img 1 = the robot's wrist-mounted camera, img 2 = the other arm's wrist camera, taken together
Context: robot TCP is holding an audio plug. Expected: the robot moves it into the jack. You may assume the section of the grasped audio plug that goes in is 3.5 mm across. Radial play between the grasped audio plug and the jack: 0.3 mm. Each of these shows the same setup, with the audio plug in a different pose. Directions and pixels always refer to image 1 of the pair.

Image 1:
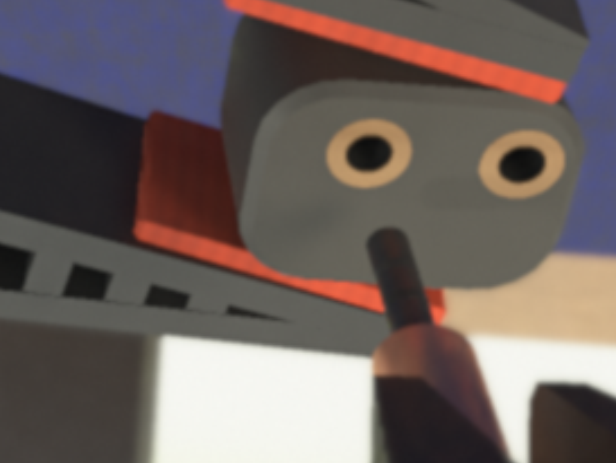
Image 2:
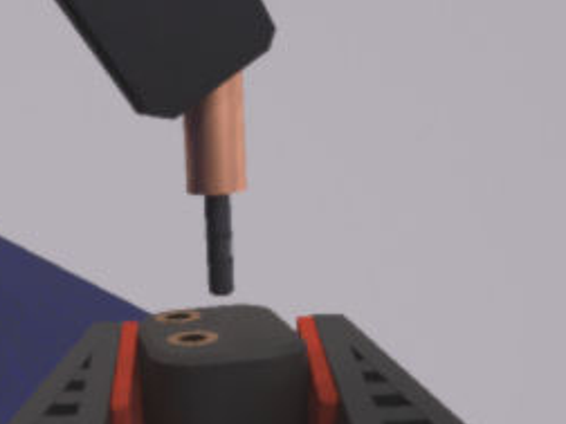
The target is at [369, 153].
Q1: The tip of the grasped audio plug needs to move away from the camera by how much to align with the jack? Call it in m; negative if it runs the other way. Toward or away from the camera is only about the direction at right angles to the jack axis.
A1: -0.0046

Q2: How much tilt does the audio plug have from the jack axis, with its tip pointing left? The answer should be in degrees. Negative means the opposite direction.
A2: 0

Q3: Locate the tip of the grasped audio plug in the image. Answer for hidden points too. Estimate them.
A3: [386, 239]

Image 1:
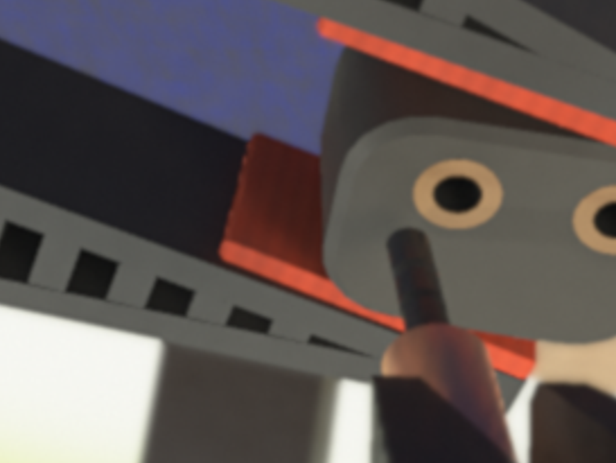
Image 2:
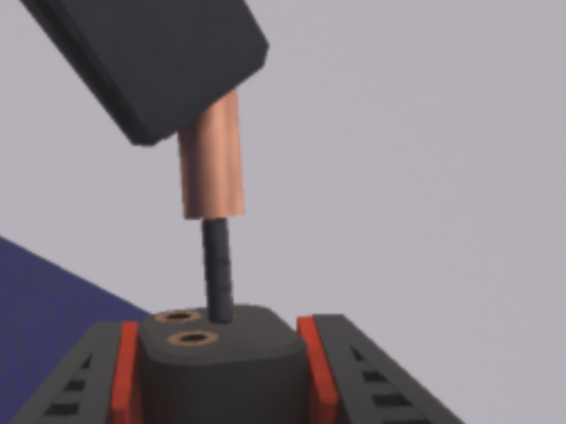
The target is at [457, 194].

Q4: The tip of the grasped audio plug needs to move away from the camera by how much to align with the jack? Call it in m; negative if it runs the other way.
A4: -0.0021

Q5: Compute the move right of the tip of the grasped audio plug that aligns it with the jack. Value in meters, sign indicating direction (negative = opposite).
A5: 0.0044

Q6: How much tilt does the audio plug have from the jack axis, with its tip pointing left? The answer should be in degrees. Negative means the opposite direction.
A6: 5

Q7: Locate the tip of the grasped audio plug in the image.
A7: [406, 239]

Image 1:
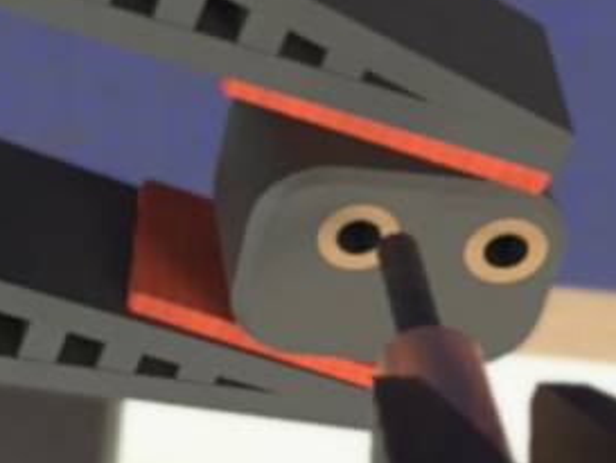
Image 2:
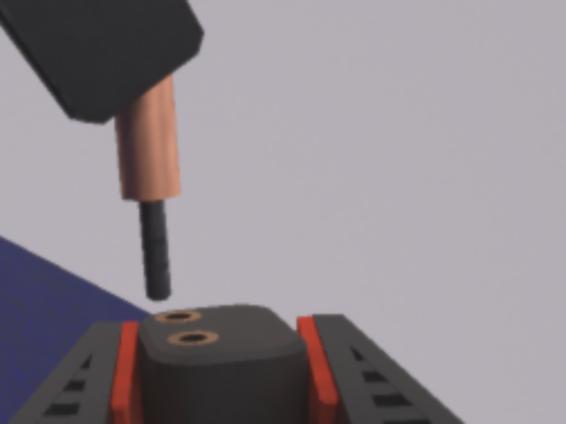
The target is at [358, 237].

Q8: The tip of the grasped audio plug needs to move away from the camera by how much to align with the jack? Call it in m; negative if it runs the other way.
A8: 0.0033

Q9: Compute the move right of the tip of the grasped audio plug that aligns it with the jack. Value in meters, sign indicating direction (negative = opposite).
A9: -0.0028

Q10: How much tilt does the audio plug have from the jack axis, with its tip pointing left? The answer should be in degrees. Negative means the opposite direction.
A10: -1

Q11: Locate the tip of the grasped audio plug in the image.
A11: [395, 244]

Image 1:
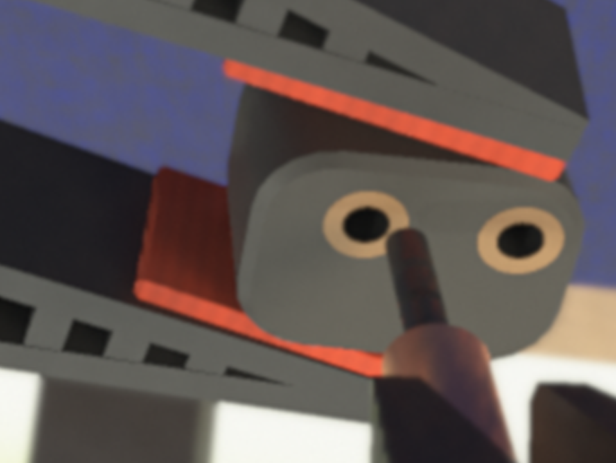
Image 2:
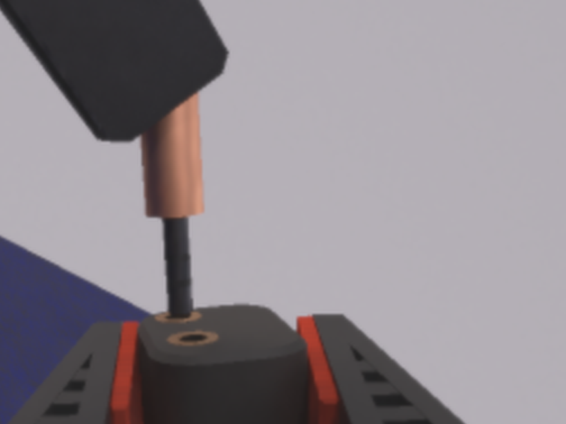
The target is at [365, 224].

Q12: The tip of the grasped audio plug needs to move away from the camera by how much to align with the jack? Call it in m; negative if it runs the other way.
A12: 0.0001

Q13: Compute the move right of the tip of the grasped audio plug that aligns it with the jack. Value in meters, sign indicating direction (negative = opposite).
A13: -0.0028

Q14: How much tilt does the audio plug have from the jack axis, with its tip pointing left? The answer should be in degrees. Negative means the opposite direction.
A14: 0

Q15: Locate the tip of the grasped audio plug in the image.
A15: [405, 239]
